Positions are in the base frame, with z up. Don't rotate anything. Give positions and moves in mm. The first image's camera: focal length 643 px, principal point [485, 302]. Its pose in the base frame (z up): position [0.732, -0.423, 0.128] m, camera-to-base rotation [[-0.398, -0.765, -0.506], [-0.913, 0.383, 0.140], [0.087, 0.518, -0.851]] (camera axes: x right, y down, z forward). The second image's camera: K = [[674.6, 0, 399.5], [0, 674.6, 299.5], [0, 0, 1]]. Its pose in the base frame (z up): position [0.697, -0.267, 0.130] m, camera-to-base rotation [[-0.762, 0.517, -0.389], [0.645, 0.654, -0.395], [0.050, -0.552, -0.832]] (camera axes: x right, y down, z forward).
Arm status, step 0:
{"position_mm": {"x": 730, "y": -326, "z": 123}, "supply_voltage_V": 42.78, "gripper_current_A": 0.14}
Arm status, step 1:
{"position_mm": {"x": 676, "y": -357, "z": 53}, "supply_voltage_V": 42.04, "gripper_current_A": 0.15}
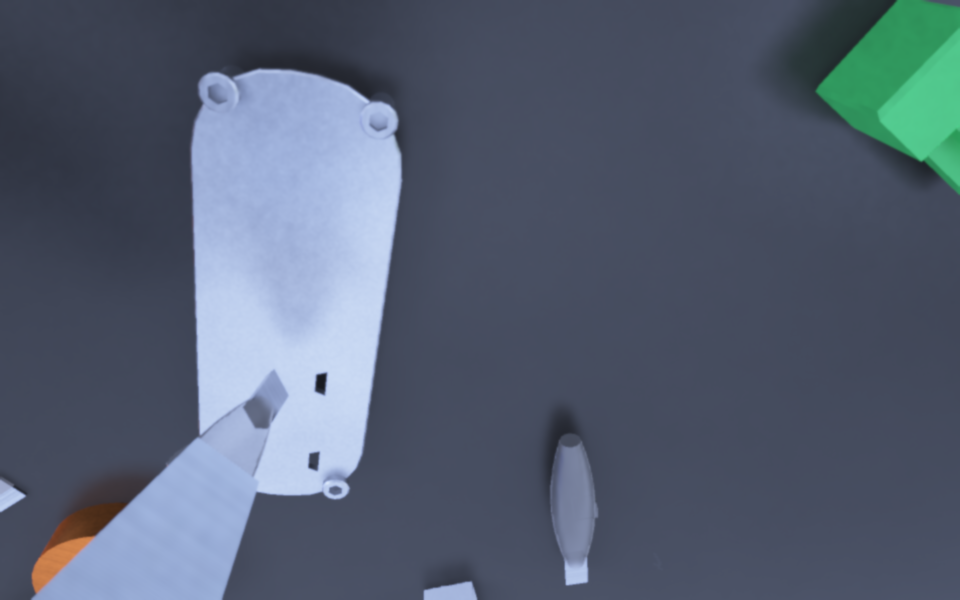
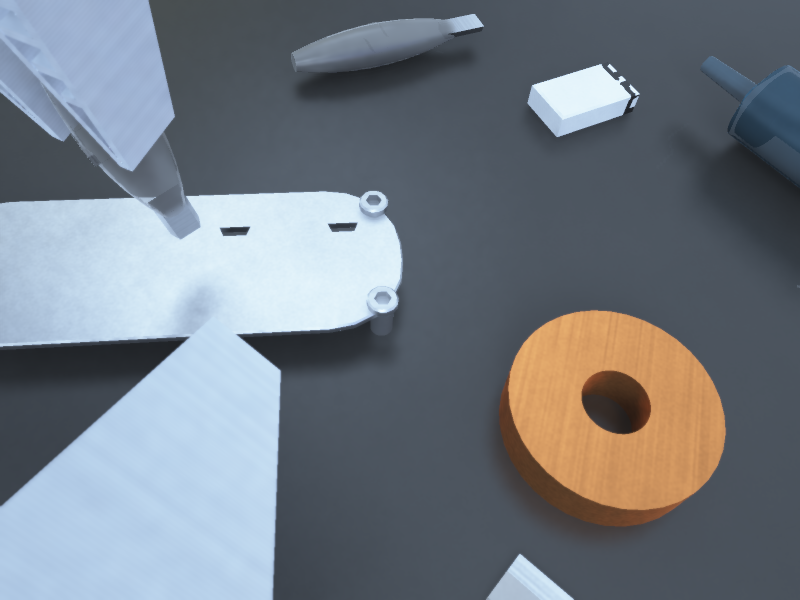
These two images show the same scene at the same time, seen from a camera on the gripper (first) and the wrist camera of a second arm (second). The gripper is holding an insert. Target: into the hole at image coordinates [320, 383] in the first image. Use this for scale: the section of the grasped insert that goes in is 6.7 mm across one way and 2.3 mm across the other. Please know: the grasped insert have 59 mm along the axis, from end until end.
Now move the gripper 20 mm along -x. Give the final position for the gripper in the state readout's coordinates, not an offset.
{"x": 656, "y": -357, "z": 53}
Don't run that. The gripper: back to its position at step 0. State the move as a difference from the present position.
{"x": 54, "y": 31, "z": 70}
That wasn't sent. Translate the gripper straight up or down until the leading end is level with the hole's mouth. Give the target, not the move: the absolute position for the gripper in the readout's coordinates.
{"x": 676, "y": -357, "z": 42}
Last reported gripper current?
0.15 A
